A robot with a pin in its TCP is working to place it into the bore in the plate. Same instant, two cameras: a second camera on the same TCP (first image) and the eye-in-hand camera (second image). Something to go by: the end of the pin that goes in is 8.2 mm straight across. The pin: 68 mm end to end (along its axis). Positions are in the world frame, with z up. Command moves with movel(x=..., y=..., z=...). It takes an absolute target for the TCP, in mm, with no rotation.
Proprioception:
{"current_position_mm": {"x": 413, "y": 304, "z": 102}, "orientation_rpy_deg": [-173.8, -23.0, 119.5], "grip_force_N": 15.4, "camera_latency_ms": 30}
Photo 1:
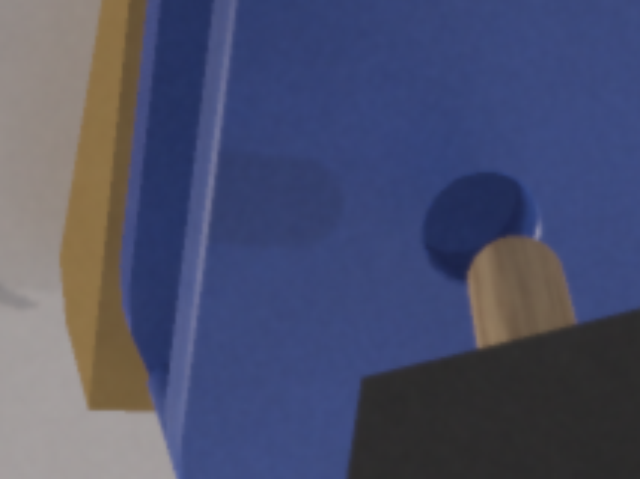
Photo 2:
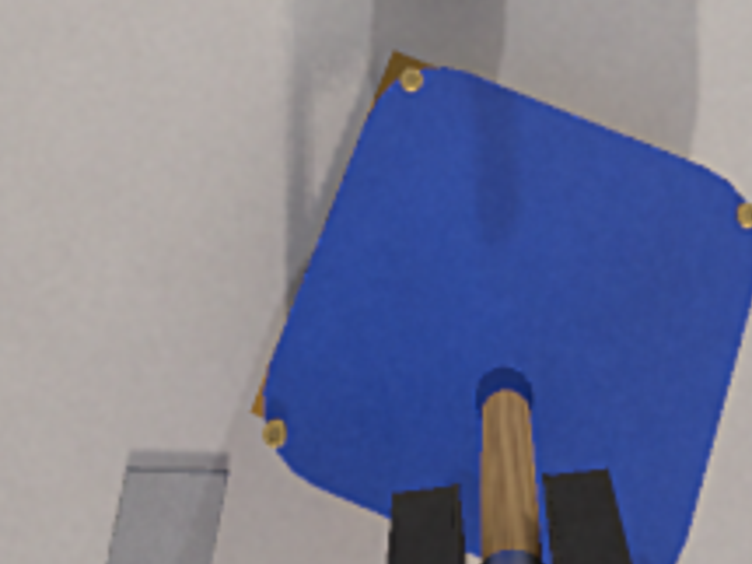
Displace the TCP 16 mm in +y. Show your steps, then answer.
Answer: Now at {"x": 413, "y": 304, "z": 102}
Move by {"x": 0, "y": 16, "z": 0}
x: 413 + 0 = 413
y: 304 + 16 = 320
z: 102 + 0 = 102
Answer: movel(x=413, y=320, z=102)
